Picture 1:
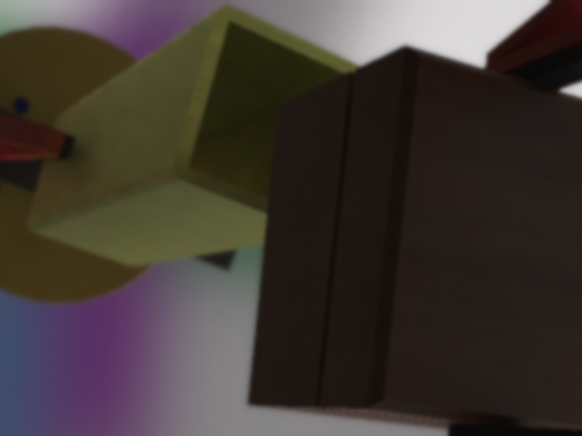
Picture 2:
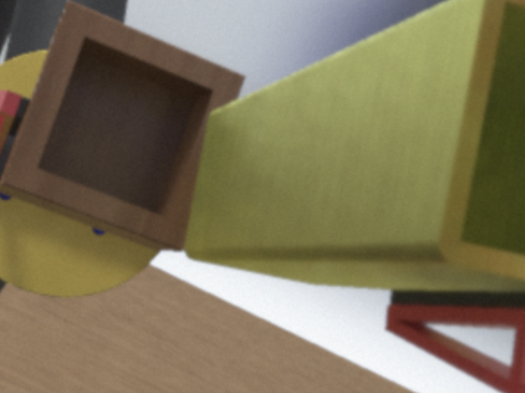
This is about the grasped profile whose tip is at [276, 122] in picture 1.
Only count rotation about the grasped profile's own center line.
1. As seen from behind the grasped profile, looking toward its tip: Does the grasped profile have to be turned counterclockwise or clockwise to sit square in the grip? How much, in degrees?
3° counterclockwise
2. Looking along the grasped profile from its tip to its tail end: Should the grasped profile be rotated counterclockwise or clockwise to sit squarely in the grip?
clockwise
